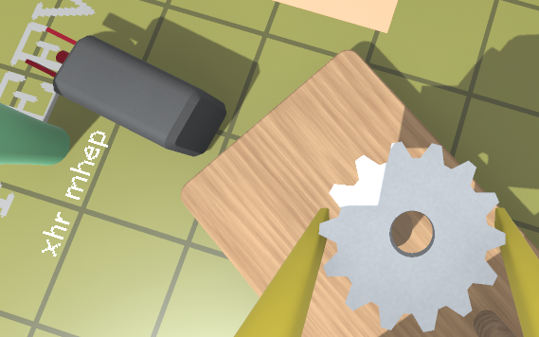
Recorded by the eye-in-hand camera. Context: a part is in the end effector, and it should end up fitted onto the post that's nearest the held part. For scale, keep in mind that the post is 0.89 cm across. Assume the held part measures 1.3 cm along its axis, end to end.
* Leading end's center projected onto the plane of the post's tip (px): x=412, y=231
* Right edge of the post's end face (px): x=412, y=227
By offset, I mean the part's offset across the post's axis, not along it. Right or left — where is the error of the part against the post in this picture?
Right
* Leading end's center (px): x=412, y=231
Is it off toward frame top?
No
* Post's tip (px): x=393, y=227
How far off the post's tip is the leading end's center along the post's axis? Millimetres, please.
Can't tell exactly from nearly end-on: probably 0 to 4 mm. A side view would settle it.
